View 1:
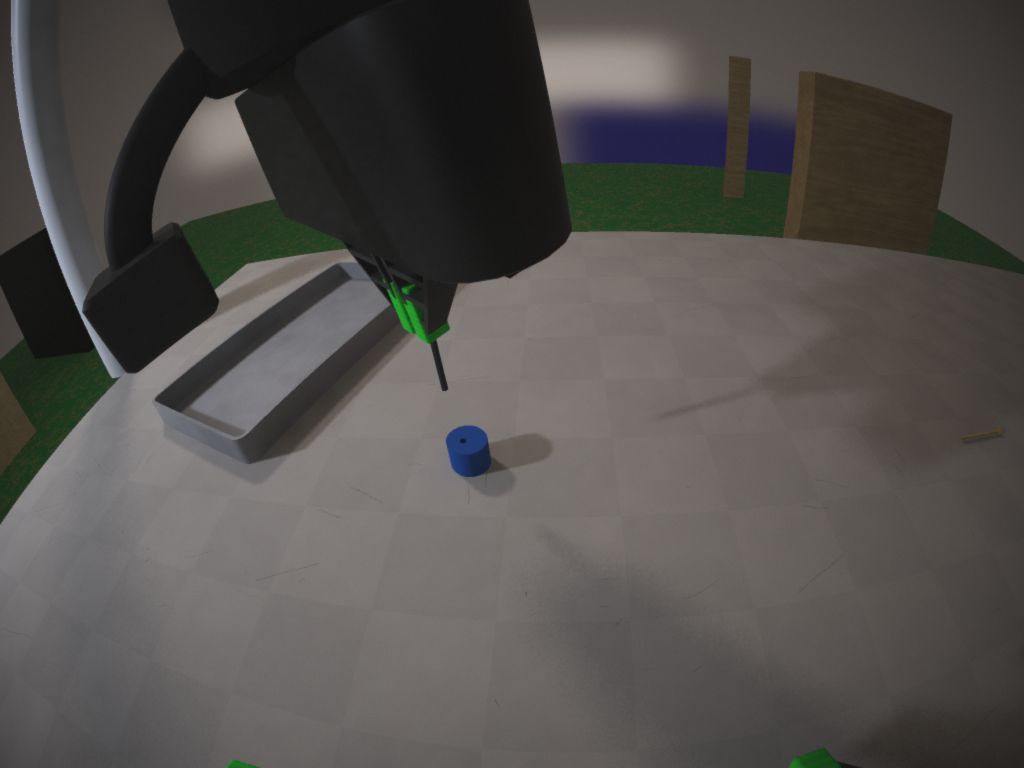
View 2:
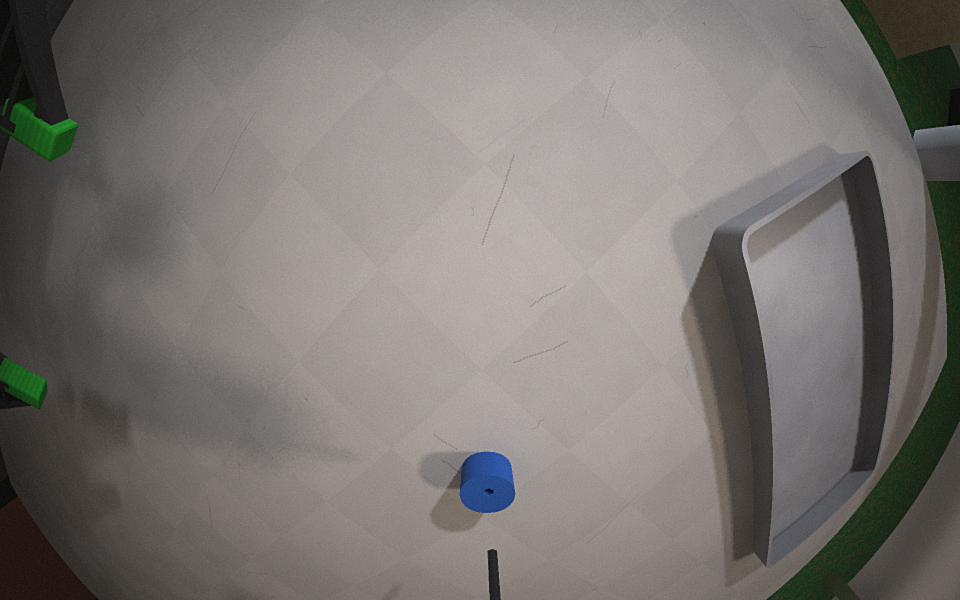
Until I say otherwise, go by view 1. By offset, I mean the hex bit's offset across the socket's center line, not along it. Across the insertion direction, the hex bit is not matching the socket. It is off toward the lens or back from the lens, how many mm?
Toward the lens, 1.6 mm.

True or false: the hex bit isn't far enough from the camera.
True

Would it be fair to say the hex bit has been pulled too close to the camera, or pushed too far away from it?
pulled

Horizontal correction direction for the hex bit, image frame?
right

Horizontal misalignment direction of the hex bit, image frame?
left

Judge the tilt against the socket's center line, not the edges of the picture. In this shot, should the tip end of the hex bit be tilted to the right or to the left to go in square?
It should be tilted to the left.
